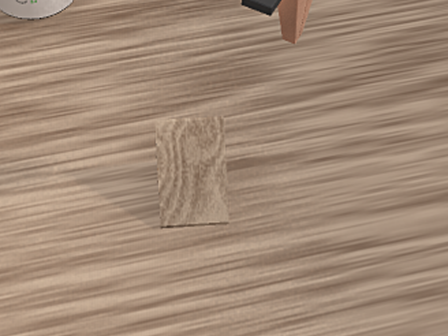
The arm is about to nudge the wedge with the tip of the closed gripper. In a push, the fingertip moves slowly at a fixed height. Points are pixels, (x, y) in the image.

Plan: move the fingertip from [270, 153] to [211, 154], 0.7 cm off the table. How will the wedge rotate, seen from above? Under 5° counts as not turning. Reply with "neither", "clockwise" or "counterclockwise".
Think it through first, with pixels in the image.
In the image, it goes mostly left.
The center of mass is at [191, 168]. Projected to the push's height, it's at [191, 175].
The push's line passes above the center of mass.
Pushing left, above the center of mass, turns it counterclockwise.
Answer: counterclockwise
